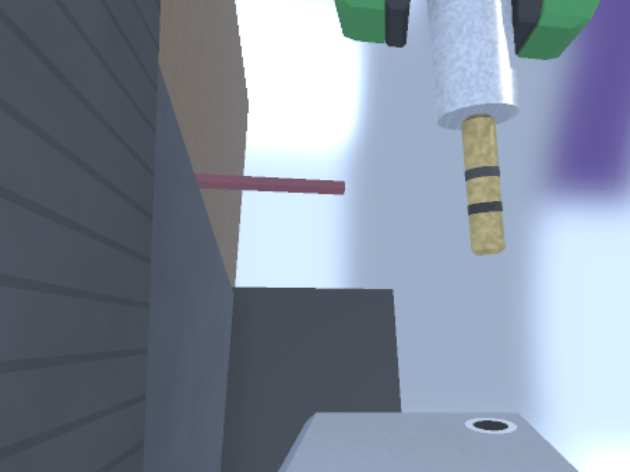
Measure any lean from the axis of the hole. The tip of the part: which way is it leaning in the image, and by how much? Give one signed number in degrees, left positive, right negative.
-5°
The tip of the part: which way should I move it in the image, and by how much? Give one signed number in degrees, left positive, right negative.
5°
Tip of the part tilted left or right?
Right
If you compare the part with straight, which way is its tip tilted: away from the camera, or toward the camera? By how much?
Away from the camera, 3 degrees
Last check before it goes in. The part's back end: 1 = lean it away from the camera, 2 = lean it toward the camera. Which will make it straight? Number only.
1
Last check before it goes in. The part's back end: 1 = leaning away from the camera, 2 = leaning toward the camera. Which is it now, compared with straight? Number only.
2
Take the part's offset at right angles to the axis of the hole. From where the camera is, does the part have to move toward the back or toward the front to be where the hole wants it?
back
